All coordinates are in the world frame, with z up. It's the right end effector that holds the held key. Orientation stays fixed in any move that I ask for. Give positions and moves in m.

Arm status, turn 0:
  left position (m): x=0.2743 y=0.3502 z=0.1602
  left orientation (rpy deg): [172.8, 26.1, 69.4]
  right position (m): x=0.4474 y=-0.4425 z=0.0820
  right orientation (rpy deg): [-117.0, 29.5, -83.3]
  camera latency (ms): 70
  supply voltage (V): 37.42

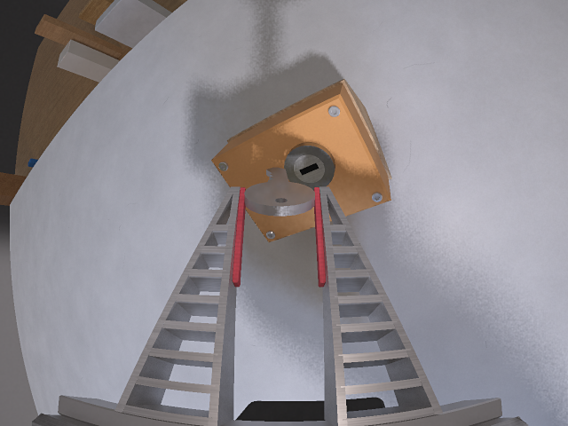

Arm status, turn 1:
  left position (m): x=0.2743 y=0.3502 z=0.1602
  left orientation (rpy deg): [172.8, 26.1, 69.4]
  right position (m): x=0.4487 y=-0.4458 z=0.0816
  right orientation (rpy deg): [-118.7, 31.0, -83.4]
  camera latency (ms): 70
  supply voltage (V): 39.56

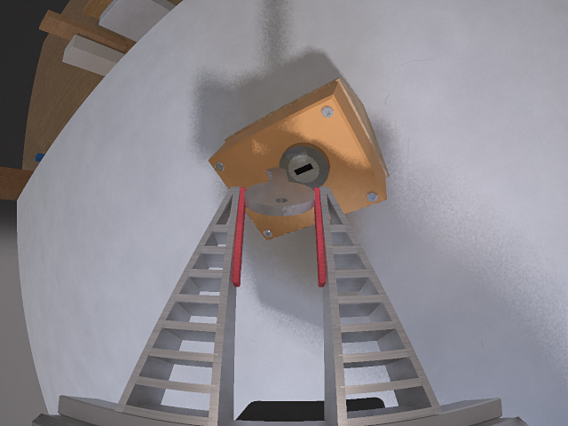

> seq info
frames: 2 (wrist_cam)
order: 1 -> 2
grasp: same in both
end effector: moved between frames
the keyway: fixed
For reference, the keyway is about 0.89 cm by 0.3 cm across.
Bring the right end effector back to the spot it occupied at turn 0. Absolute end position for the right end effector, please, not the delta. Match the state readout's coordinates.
x=0.4474 y=-0.4425 z=0.0820
